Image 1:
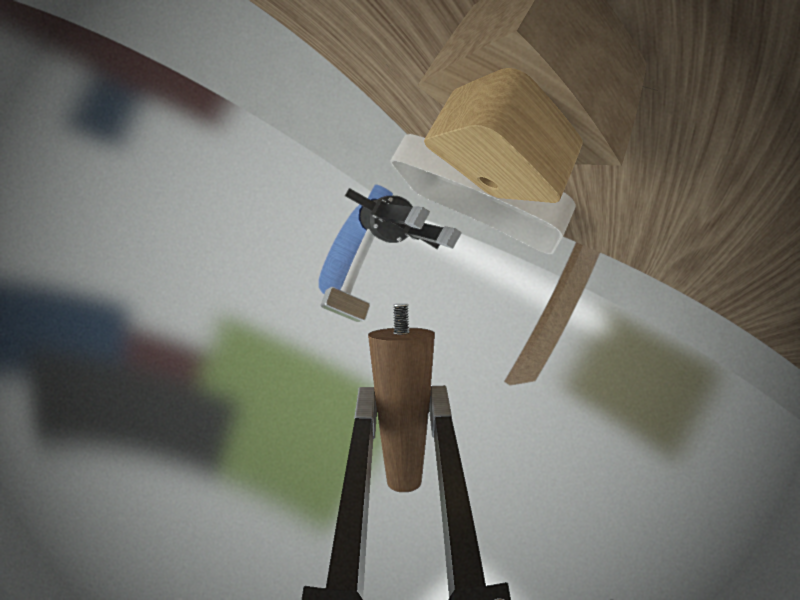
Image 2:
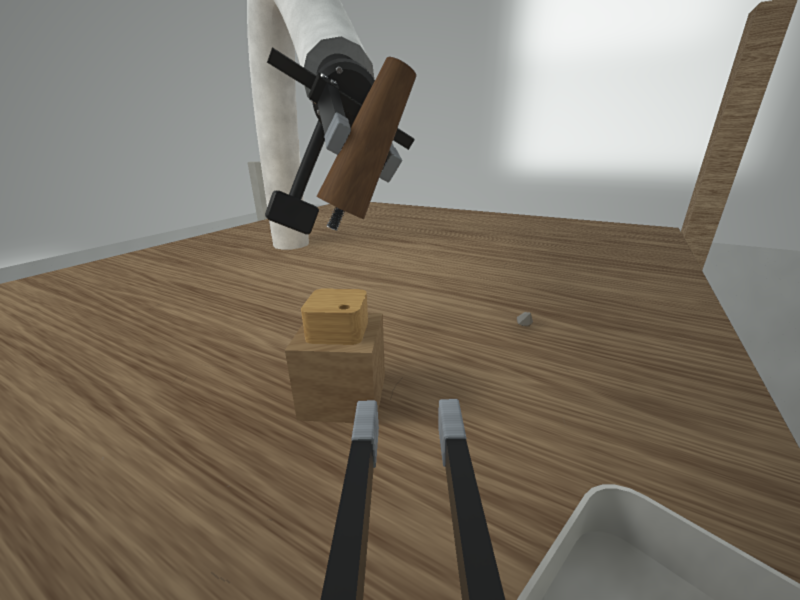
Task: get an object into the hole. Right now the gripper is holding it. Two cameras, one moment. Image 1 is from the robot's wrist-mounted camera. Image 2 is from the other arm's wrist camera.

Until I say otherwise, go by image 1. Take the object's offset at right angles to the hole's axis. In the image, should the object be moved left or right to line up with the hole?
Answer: Right

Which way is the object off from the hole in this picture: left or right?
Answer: left

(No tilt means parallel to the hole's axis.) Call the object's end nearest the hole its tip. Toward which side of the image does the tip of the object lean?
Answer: Left

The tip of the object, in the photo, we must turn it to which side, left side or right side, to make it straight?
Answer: right

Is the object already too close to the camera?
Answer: No

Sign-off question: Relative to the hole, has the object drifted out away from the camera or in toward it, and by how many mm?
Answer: Out away from the camera, 18.8 mm

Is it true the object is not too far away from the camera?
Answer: No
